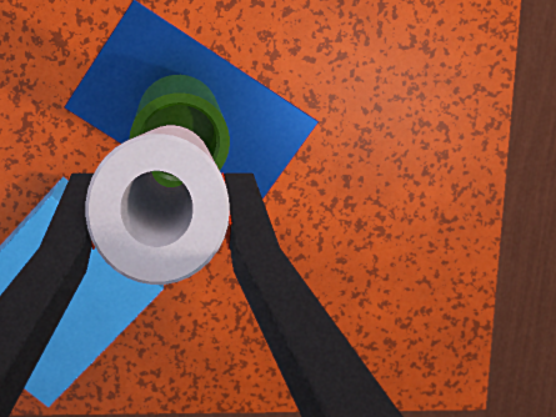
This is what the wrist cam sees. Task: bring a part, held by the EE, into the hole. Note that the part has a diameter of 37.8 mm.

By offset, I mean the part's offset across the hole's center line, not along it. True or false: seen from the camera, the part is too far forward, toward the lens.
False
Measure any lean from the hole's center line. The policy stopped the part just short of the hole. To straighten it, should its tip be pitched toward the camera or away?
Its tip should be pitched toward the camera.
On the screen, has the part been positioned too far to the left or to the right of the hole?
It has been positioned too far to the left.
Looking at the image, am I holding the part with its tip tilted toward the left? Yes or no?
No
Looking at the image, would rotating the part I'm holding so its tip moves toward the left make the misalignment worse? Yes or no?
No
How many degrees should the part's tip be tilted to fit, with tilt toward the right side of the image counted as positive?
-2°
